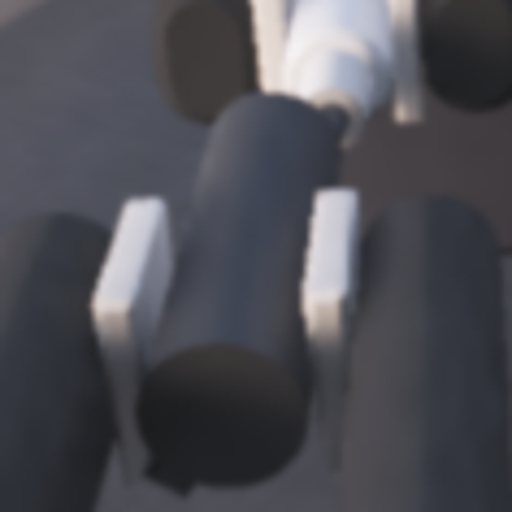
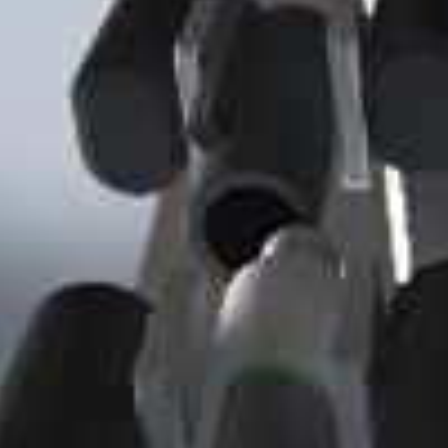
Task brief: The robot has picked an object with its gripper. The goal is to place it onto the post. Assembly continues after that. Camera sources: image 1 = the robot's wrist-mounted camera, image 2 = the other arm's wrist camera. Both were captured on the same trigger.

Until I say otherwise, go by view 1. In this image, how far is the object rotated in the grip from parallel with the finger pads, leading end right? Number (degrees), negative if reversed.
0

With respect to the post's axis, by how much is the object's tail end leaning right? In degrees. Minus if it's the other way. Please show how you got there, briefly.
Leading end at [276, 150]
30 mm back along its center line: [235, 349]
If it were straight, that would be at [236, 349]
The difference has a component of 1.1 px left
At about 15.81 px/mm, that's 1.1 / 15.81 = 0.1 mm
Its tail end leans asin(0.1 / 30) = 0° that way
=> 0

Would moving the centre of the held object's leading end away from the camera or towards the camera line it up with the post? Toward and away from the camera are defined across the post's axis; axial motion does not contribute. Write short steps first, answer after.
Leading end at [276, 150], post at [328, 145]
Gap along the axis ≈ 0.2 mm
Pushed straight on, it lands at [276, 149]
Its miss has a component of 12.5 px away from the camera
Scale that way ≈ 11.59 px/mm
Offset = 12.5 / 11.59 = 1.1 mm
=> towards

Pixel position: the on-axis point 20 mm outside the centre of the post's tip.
[311, 268]

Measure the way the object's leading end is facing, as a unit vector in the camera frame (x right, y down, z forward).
[0.00, -0.47, 0.88]

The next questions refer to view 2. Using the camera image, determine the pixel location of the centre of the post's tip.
[305, 229]

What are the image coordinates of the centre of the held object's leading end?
[252, 230]

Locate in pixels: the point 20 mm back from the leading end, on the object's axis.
[275, 129]

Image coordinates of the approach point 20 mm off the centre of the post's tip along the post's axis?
[324, 128]

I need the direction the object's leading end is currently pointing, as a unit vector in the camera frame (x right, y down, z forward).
[0.01, 0.44, -0.90]

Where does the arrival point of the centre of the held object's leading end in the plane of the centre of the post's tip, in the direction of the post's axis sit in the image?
[251, 231]
